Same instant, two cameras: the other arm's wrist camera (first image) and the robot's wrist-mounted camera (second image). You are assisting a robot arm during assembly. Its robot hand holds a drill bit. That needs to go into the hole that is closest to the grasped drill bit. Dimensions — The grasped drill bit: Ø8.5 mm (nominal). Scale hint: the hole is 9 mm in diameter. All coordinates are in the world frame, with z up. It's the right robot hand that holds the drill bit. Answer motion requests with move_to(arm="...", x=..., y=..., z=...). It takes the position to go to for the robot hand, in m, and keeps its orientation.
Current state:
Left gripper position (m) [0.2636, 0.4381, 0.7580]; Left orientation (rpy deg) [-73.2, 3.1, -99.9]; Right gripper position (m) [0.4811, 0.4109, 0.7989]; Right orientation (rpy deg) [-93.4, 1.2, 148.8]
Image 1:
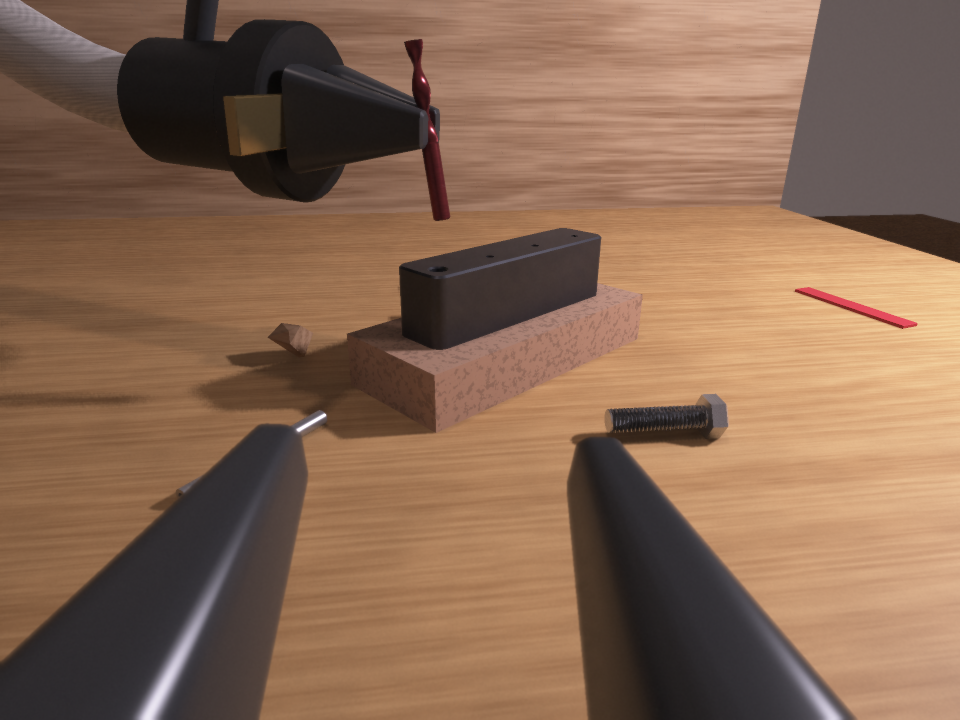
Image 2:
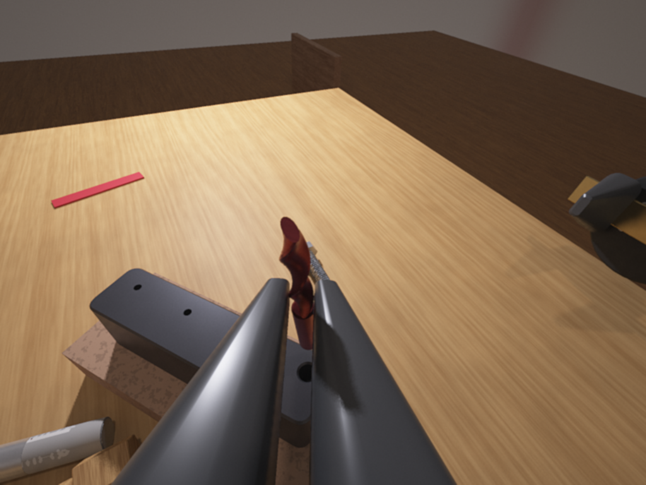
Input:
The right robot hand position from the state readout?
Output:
[0.4811, 0.4109, 0.7989]
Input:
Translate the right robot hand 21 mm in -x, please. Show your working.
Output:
Now at [0.4811, 0.4109, 0.7989]
Move by [-0.0210, 0.0000, 0.0000]
x: 0.4811 - 0.0210 = 0.4601
y: 0.4109 + 0.0000 = 0.4109
z: 0.7989 + 0.0000 = 0.7989
Answer: move_to(arm="right", x=0.4601, y=0.4109, z=0.7989)
